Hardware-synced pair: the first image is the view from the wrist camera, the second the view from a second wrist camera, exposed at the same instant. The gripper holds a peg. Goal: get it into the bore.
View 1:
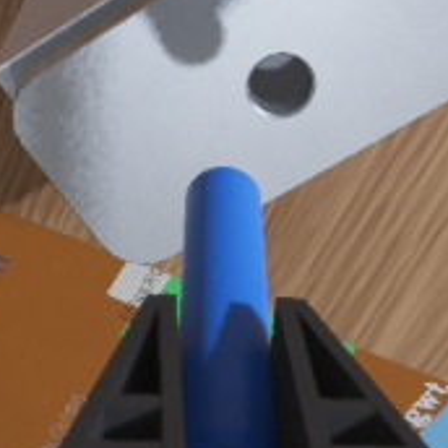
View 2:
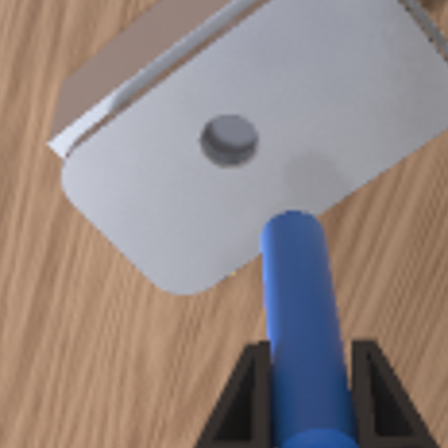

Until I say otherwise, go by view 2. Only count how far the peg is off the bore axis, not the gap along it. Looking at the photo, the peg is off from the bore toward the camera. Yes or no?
Yes
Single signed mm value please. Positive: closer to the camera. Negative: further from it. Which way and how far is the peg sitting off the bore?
2.0
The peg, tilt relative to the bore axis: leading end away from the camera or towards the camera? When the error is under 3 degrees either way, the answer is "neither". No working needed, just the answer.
neither
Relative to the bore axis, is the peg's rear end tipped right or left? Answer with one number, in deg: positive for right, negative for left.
+3
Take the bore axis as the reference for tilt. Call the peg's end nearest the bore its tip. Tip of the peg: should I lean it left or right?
Right.
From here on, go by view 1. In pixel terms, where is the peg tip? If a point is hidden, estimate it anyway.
(223, 196)
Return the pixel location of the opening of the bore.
(280, 86)
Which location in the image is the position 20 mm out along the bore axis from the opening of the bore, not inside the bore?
(291, 131)
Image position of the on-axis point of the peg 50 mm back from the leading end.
(224, 389)
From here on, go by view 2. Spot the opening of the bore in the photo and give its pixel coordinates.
(230, 141)
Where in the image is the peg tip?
(292, 234)
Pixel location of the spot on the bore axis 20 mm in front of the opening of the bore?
(226, 183)
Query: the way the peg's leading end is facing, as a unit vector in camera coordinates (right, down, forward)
[-0.04, -0.53, 0.85]
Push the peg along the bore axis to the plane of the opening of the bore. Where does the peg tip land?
(291, 136)
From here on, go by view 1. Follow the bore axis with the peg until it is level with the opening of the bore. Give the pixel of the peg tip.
(210, 87)
